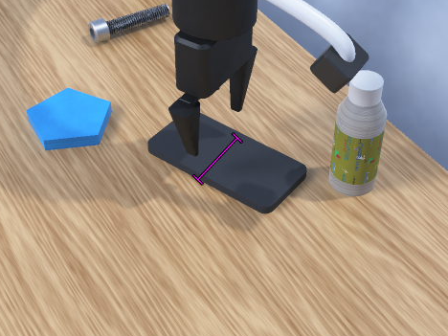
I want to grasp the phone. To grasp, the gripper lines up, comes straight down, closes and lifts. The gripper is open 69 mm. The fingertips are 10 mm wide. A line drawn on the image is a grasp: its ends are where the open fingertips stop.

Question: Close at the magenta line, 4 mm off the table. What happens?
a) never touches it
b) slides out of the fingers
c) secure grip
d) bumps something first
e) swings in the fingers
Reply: d
